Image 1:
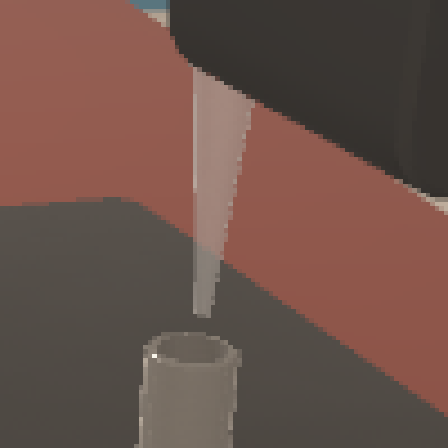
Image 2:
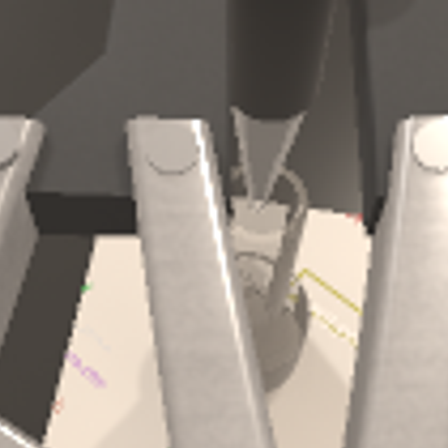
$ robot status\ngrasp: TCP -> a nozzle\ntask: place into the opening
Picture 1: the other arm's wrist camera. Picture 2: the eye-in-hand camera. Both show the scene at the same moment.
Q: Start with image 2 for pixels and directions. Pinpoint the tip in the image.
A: (257, 205)

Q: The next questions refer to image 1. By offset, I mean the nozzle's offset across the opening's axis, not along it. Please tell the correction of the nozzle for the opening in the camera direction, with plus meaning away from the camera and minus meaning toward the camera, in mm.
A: +4.3 mm

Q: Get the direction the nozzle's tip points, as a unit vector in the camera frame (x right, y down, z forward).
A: [-0.05, 0.86, 0.50]

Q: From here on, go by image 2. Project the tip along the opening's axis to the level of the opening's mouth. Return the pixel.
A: (254, 224)

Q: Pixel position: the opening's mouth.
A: (262, 201)

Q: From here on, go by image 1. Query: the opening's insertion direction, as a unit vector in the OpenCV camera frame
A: [-0.06, 0.88, 0.47]

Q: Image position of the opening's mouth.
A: (192, 349)

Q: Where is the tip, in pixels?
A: (202, 314)

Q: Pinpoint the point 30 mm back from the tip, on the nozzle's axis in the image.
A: (220, 126)

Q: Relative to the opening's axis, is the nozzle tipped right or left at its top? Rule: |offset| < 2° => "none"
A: none

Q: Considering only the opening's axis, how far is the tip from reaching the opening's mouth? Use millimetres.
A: 7.7 mm

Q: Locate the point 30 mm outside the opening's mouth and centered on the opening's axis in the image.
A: (208, 166)

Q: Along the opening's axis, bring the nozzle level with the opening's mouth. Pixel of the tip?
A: (198, 359)

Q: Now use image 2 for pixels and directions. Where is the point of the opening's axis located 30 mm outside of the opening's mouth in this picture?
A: (275, 117)

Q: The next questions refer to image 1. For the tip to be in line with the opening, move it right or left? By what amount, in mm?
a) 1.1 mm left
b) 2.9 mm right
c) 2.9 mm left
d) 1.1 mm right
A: a

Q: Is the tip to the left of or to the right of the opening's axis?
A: Right

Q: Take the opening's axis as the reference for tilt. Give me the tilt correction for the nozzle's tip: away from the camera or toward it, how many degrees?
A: Toward the camera, 2°

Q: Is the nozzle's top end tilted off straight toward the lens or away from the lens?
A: Toward the lens, 2 degrees.
